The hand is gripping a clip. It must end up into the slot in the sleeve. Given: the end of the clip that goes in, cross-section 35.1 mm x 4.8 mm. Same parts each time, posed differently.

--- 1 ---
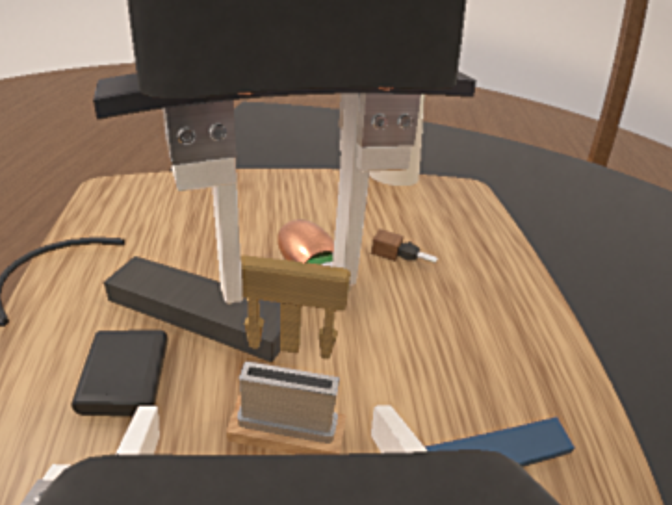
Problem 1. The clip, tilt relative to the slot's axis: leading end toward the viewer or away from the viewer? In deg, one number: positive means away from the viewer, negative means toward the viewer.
0
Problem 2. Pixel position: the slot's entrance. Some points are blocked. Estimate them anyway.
(289, 377)

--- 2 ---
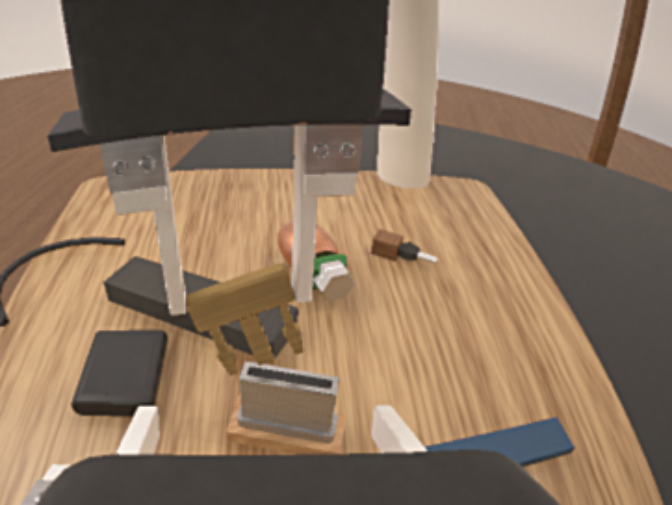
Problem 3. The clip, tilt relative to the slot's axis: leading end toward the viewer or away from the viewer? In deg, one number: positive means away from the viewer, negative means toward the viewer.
-5
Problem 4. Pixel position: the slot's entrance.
(289, 377)

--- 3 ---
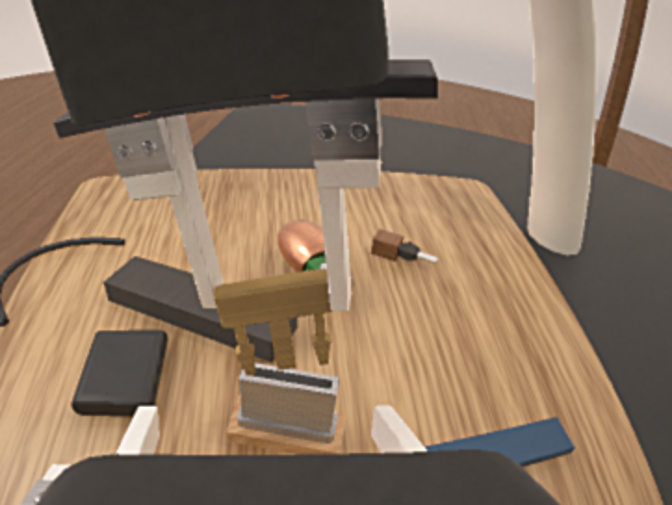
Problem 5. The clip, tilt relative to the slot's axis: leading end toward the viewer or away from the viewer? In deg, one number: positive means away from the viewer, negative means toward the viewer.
-2
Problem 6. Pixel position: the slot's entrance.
(289, 377)

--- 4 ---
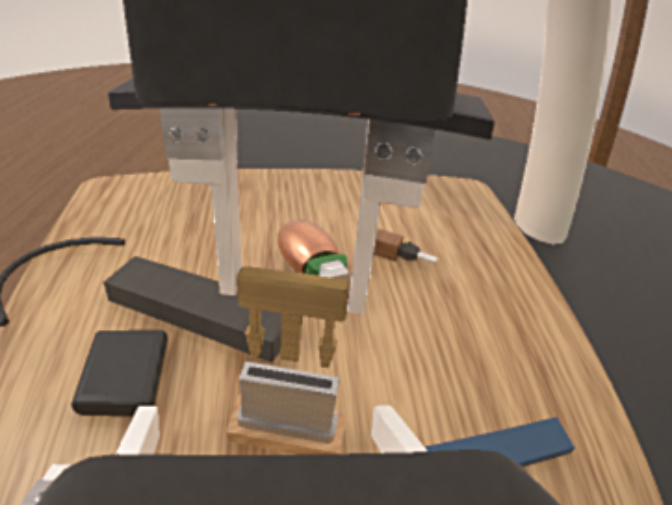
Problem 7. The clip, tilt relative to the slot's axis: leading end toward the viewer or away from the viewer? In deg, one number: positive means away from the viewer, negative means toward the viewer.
0
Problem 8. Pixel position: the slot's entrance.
(289, 377)

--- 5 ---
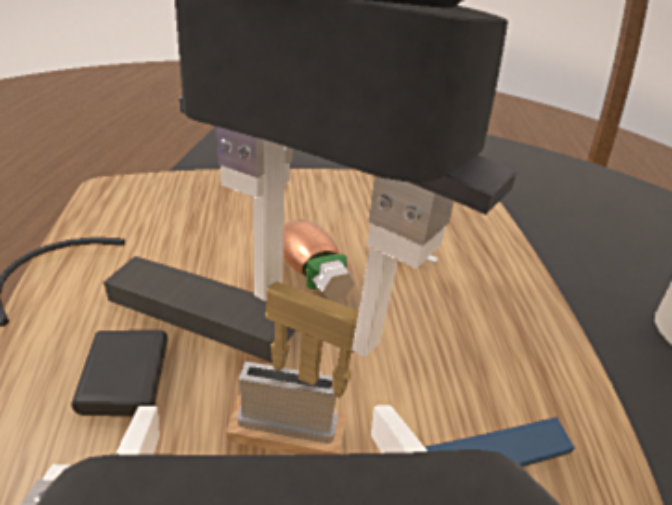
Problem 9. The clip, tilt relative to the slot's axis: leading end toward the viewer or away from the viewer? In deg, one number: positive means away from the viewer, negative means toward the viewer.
-5
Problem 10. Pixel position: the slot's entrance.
(289, 377)

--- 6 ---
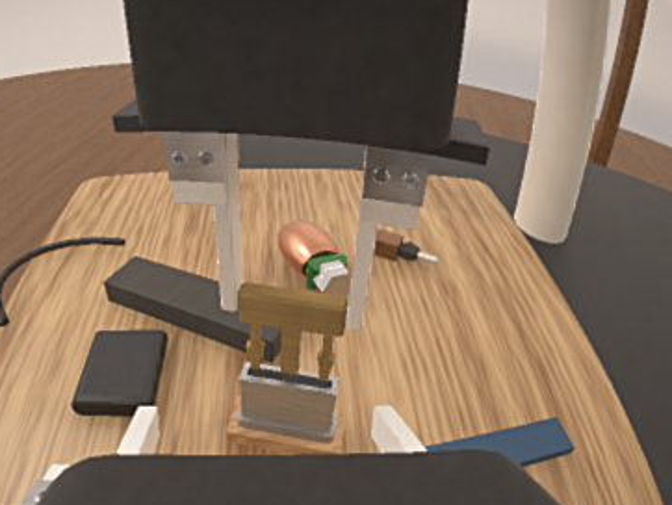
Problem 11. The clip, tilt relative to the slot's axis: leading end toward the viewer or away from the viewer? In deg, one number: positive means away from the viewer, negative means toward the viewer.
0
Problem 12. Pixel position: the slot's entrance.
(289, 377)

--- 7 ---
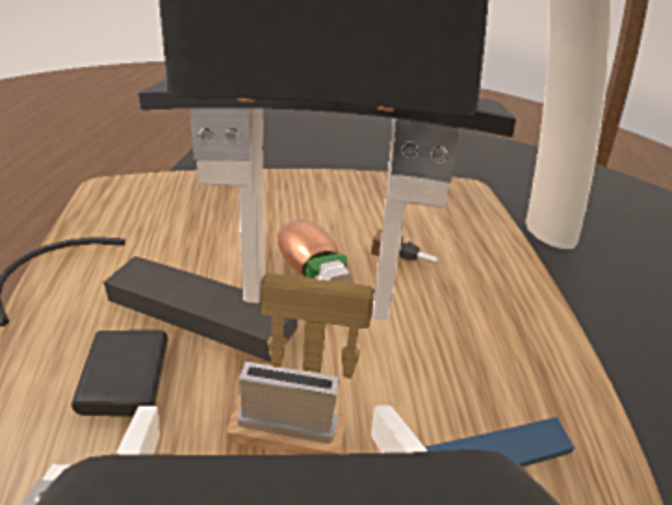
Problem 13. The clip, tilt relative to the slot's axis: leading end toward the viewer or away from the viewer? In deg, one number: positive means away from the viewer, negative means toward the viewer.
-5
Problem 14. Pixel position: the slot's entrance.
(289, 377)

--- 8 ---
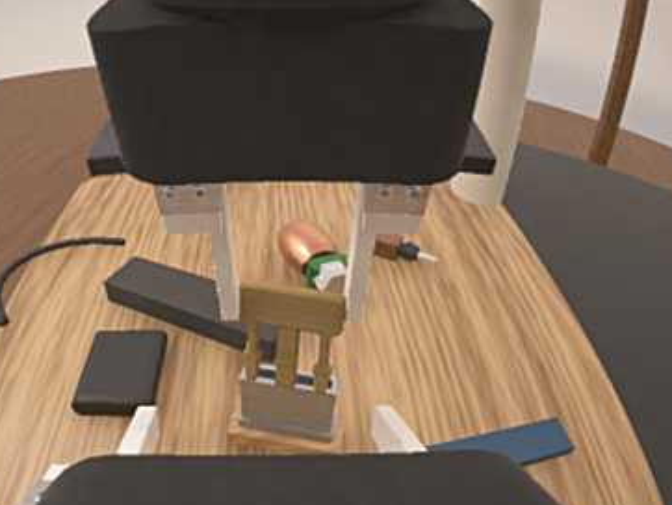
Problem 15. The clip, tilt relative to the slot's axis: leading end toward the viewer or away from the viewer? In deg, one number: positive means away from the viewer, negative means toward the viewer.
-21
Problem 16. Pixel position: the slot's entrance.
(289, 377)
